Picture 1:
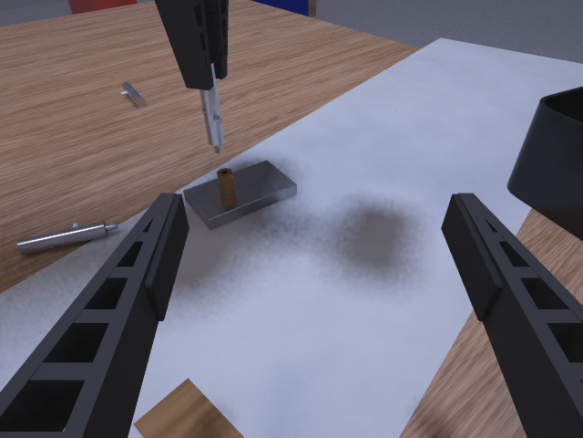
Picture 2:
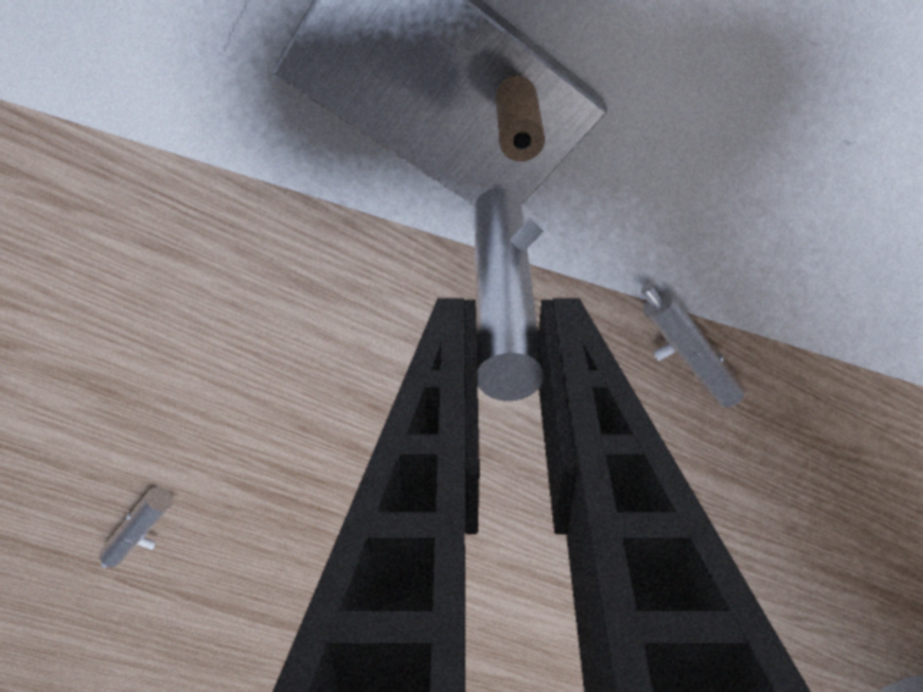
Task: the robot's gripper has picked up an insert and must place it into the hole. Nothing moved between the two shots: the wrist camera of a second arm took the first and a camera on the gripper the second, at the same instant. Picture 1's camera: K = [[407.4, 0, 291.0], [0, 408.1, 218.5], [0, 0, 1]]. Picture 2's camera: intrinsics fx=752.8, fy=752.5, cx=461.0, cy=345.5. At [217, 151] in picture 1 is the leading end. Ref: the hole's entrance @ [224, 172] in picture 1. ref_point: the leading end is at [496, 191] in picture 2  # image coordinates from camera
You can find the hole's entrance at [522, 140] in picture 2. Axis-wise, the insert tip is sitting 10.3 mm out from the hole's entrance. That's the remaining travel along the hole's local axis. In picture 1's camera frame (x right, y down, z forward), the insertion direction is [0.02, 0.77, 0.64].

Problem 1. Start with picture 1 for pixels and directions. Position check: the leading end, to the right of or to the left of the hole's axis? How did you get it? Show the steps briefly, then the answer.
Leading end at [217, 151], hole at [224, 172]
Gap along the axis ≈ 10.3 mm
Pushed straight in, it lands at [219, 166]
Its miss has a component of 3.9 px to the left
Scale that way ≈ 1.62 px/mm
Offset = 3.9 / 1.62 = 2.4 mm
So: left
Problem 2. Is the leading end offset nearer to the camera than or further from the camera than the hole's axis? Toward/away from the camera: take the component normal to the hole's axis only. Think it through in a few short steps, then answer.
Picture 1: leading end at [217, 151], hole at [224, 172]
Picture 2: leading end at [496, 191], hole at [522, 140]
Let g be the gap along the axis, d the offset away from picture 1's camera, and s the offset to the right in picture 1
s ≈ -2.4 mm
In picture 1 it looks 12.8 mm out along the axis: 0.84 g + 0.54 d = 12.8
In picture 2 it looks -6.4 mm across the axis (right is positive): -0.94 d - 0.35 s = -6.4
Solving: g = 10.3 mm, d = 7.7 mm
So: further
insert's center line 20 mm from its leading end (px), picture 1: [213, 122]
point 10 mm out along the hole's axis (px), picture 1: [222, 158]
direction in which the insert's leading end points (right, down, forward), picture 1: [0.02, 0.77, 0.64]
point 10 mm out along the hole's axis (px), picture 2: [525, 163]
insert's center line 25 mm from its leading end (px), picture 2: [501, 263]
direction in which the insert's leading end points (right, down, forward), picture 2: [0.00, -0.66, 0.75]
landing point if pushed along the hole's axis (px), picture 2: [495, 167]
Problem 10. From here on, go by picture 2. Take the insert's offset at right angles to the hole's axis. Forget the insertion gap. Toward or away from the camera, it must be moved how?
Toward the camera
